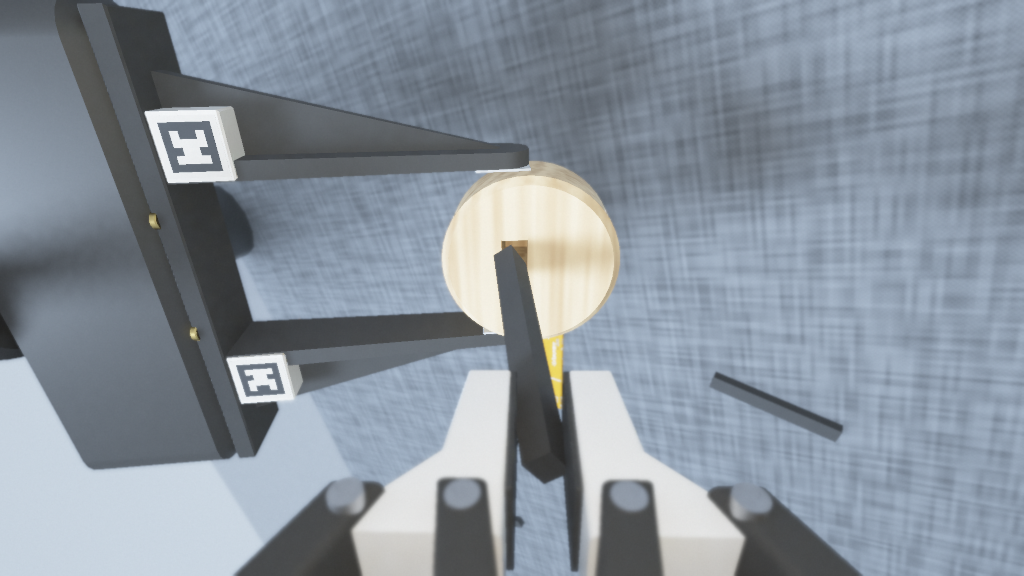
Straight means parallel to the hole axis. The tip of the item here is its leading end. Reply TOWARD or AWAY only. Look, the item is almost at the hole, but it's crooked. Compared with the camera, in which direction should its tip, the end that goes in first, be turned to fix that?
AWAY
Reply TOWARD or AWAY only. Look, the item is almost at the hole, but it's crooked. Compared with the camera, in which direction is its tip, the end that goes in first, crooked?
TOWARD
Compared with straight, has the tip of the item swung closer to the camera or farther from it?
closer
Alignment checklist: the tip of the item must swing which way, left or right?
right
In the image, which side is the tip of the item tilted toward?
Left
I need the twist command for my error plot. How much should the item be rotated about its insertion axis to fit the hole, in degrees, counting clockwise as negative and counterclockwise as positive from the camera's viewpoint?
-32°
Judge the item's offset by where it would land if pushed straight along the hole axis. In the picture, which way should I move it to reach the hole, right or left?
right
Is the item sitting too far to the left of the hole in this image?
Yes
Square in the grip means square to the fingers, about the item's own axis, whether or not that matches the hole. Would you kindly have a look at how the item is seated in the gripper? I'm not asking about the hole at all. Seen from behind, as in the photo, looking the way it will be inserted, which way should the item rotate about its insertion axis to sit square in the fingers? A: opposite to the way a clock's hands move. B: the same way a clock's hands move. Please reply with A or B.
B
